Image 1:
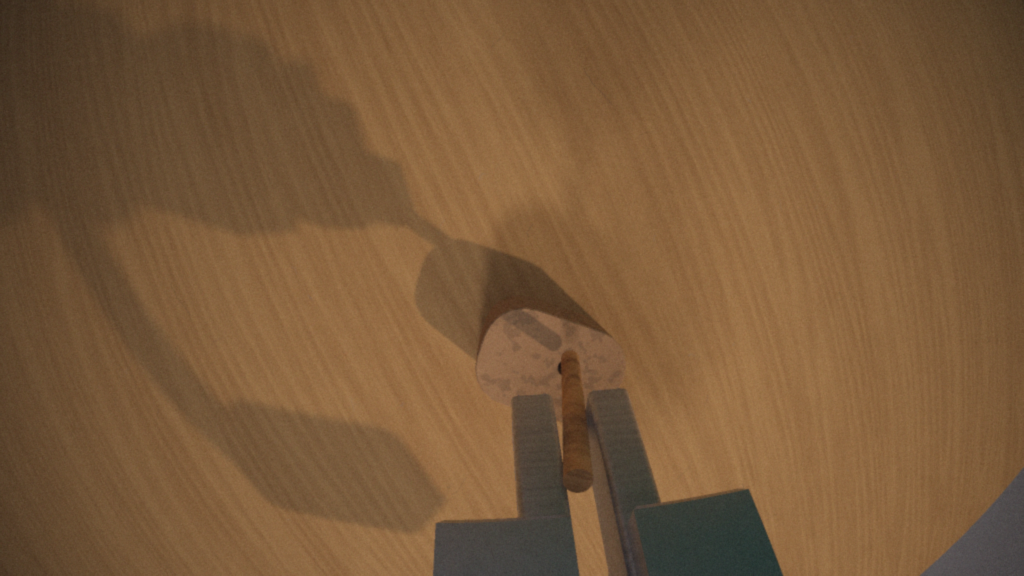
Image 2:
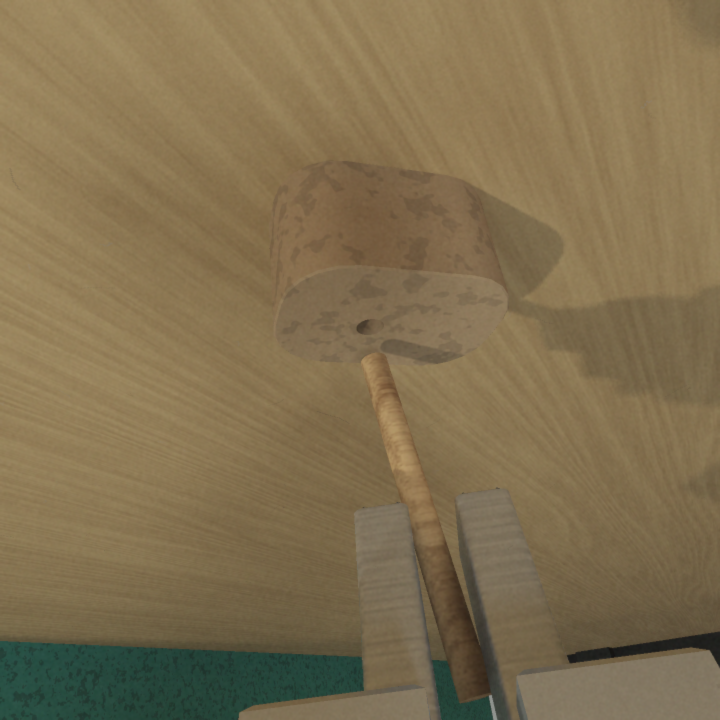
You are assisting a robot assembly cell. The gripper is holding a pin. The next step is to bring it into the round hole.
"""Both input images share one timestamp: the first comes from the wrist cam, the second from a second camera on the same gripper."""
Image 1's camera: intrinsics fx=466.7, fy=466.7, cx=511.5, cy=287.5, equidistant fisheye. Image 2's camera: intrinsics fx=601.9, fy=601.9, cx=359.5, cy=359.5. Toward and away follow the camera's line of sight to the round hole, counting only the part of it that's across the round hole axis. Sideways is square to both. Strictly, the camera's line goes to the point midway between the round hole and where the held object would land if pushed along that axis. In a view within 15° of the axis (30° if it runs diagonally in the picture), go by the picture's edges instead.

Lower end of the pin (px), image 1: (570, 358)
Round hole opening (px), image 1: (566, 367)
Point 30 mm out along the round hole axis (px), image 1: (588, 410)
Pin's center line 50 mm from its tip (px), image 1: (577, 471)
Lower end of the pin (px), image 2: (373, 360)
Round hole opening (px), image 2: (370, 327)
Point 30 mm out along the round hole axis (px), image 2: (394, 496)
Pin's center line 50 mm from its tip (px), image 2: (470, 675)
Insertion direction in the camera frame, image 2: [-0.11, -0.85, 0.51]
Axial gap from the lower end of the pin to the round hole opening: 4.5 mm
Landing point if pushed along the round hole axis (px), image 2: (370, 339)
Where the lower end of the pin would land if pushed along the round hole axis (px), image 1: (567, 354)
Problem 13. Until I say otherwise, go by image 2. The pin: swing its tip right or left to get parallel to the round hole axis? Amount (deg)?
Right, 7°
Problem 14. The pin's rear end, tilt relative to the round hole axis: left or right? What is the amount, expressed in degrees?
Right, 7°
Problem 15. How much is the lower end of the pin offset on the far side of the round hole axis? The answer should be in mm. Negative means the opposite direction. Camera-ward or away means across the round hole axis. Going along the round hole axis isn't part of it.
3.8
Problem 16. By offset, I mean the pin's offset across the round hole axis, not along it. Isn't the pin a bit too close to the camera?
No
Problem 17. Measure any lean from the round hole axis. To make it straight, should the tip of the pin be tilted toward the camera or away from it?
The tip should be tilted 5° toward the camera.
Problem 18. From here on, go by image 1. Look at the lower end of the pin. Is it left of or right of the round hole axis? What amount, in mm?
Right, 1.9 mm
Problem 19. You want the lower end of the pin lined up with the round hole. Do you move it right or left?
Left
